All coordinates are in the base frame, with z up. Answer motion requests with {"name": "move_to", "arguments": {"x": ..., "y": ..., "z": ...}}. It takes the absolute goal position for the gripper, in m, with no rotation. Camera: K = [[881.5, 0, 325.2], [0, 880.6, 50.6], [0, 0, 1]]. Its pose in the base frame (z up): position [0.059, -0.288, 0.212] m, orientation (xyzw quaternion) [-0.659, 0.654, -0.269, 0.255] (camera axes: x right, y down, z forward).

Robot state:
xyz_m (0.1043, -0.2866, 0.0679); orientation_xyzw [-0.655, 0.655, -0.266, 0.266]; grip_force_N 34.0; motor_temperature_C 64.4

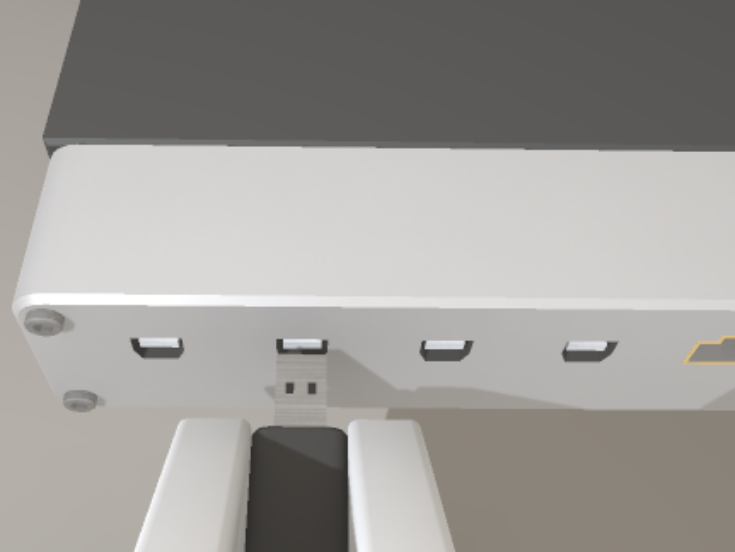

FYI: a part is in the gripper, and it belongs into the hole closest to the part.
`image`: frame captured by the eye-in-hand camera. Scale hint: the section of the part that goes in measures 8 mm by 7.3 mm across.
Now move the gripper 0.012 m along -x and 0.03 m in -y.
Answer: {"name": "move_to", "arguments": {"x": 0.0923, "y": -0.3166, "z": 0.0679}}
